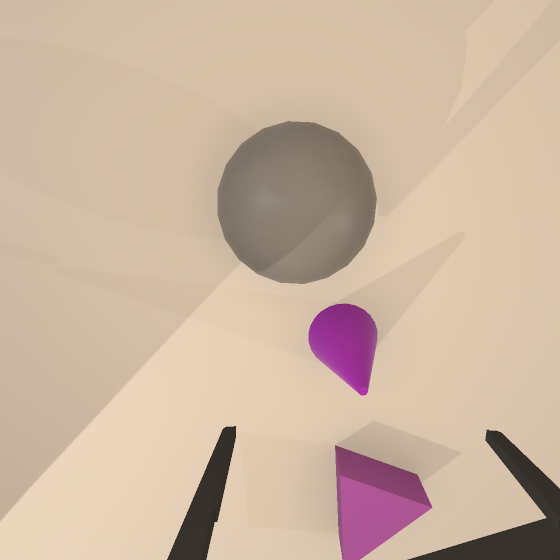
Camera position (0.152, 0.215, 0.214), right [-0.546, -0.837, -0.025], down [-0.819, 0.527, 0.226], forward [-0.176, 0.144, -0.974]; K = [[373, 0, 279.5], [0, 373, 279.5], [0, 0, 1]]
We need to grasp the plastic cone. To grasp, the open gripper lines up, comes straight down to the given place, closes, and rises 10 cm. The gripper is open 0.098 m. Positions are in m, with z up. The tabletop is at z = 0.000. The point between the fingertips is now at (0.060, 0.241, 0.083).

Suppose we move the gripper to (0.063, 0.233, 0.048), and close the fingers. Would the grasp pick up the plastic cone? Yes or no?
Yes

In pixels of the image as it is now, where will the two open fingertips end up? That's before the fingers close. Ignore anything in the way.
(255, 373) and (459, 375)
